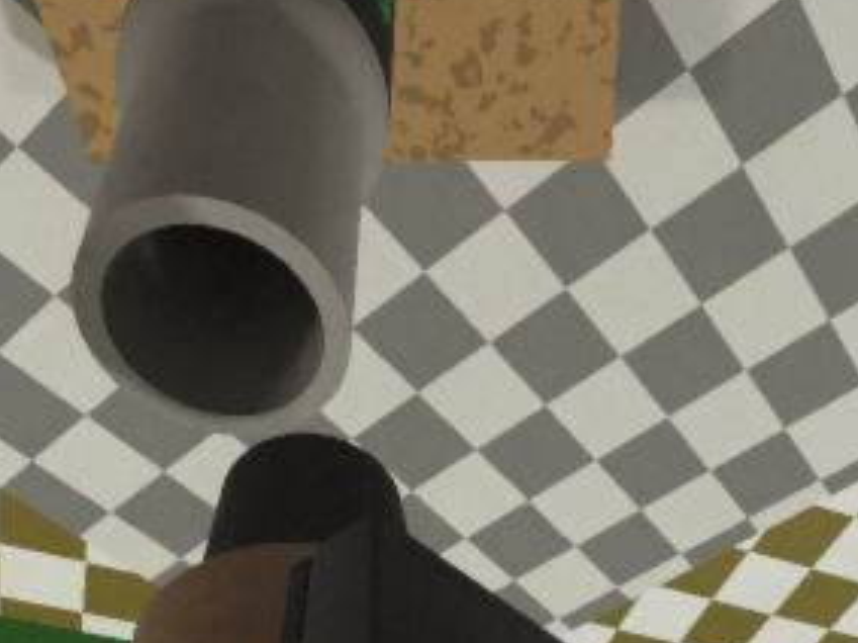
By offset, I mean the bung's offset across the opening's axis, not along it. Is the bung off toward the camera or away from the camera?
away from the camera
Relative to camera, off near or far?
Far
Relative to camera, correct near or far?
Near
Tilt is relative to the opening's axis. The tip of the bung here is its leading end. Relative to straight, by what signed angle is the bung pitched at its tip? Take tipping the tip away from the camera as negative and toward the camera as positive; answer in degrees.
-8°
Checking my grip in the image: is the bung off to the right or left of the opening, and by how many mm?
Right, 9.8 mm
